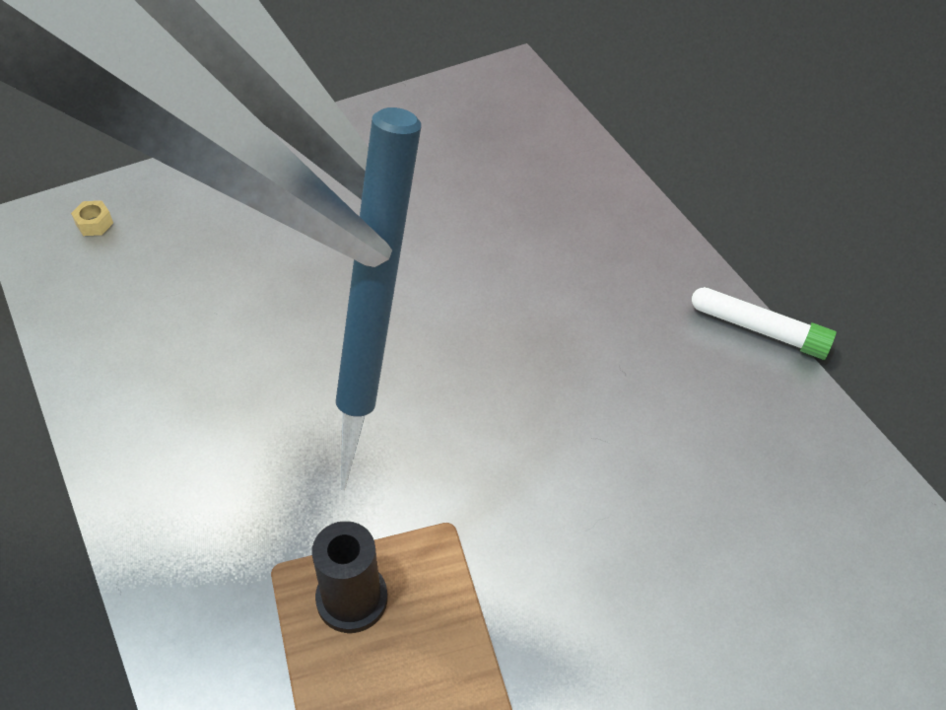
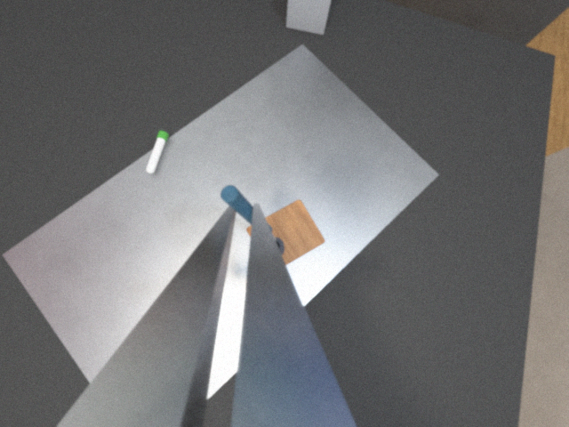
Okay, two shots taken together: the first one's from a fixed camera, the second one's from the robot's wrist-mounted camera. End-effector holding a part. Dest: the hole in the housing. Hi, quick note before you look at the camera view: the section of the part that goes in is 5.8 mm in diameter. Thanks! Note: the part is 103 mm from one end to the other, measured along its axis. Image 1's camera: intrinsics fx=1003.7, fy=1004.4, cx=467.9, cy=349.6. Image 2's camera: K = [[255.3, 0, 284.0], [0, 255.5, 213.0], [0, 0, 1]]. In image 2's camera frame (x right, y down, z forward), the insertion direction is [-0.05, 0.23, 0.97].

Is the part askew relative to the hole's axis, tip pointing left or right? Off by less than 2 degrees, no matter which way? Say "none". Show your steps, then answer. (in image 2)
Tip at [275, 239]
50 mm back along its center line: [259, 222]
If it were straight, that would be at [276, 229]
The difference has a component of 18.0 px left
At about 1.45 px/mm, that's 18.0 / 1.45 = 12.4 mm
Its top leans asin(12.4 / 50) = 14° that way, so its tip points right
Final answer: right

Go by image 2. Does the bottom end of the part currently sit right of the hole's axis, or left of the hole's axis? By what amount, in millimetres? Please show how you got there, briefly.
Tip at [275, 239], hole at [275, 245]
Gap along the axis ≈ 33.1 mm
Pushed straight in, it lands at [274, 243]
Its miss has a component of 0.7 px left
Scale that way ≈ 1.0 px/mm
Offset = 0.7 / 1.0 = 0.7 mm
Final answer: 0.7 mm left

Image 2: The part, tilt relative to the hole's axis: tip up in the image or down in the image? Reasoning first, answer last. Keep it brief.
Tip at [275, 239]
50 mm back along its center line: [259, 222]
If it were straight, that would be at [276, 229]
The difference has a component of 7.1 px up in the image
At about 1.43 px/mm, that's 7.1 / 1.43 = 5.0 mm
Its top leans asin(5.0 / 50) = 6° that way, so its tip points down in the image
Final answer: down

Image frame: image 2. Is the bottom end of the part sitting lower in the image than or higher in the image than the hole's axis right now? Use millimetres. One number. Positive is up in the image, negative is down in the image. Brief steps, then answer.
Tip at [275, 239], hole at [275, 245]
Gap along the axis ≈ 33.1 mm
Pushed straight in, it lands at [274, 243]
Its miss has a component of 2.3 px up in the image
Scale that way ≈ 1.0 px/mm
Offset = 2.3 / 1.0 = 2.3 mm
Final answer: 2.3
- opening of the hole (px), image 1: [343, 549]
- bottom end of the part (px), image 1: [342, 488]
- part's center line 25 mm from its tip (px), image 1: [353, 417]
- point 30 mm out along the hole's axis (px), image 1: [334, 495]
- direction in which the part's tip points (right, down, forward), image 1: [-0.18, 0.76, 0.63]
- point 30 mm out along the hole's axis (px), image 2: [276, 242]
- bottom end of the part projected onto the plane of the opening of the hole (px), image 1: [352, 548]

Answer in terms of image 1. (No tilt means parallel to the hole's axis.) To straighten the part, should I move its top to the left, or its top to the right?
Top to the left
